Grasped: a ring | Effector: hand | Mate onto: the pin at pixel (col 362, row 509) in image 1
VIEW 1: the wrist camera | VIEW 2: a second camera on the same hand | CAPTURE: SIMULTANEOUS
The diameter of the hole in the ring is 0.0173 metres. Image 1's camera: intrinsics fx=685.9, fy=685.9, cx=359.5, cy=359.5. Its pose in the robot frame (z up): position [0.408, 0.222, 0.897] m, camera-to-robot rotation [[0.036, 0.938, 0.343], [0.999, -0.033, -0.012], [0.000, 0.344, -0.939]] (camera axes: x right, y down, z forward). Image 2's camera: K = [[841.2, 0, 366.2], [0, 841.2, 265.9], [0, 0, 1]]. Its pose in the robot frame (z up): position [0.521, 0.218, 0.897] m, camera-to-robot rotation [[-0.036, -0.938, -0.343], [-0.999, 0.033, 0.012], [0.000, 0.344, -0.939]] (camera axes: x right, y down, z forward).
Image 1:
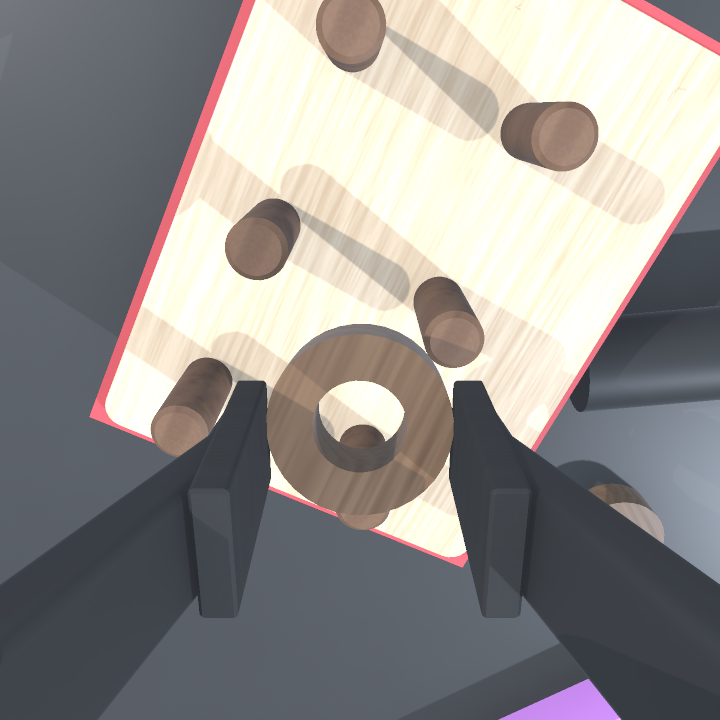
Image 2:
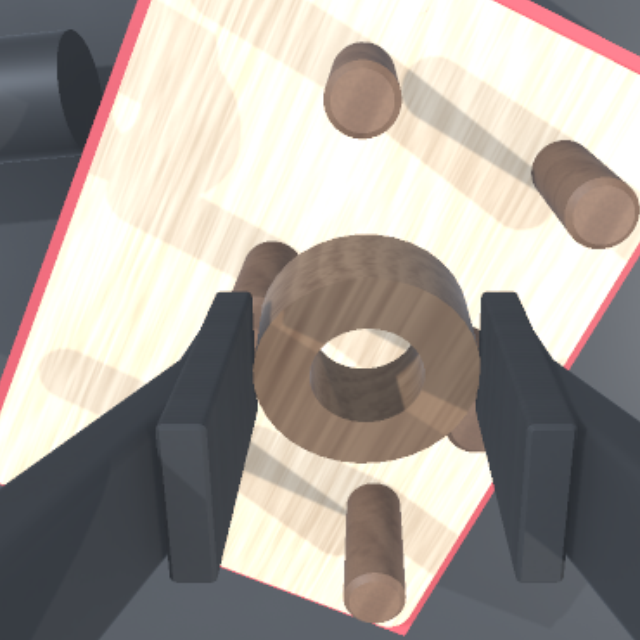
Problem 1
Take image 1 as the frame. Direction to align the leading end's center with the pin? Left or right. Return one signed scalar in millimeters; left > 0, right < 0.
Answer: -0.1
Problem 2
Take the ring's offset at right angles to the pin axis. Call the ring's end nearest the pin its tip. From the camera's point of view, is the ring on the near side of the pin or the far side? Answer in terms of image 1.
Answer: The near side.
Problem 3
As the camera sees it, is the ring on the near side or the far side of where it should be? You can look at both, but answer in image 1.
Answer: the near side
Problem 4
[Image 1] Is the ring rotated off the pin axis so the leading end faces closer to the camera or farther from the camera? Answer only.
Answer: Farther
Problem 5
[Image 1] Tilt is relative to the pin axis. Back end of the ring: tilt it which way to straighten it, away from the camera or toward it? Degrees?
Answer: Away from the camera, 9.1°
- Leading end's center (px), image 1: (361, 407)
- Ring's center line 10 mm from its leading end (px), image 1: (360, 421)
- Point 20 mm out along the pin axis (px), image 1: (363, 561)
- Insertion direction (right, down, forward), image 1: [0.00, -0.34, 0.94]
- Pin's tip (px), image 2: (362, 101)
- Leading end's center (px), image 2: (364, 325)
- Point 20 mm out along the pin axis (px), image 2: (361, 123)
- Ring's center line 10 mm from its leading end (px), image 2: (366, 361)
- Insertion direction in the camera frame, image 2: [0.00, -0.34, 0.94]
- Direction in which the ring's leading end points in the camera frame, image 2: [-0.03, -0.49, 0.87]
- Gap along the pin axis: 16.2 mm
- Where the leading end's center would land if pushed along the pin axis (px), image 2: (364, 289)
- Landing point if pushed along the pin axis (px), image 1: (361, 377)
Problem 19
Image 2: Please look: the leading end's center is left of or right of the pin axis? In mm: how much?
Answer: Right, 0.8 mm
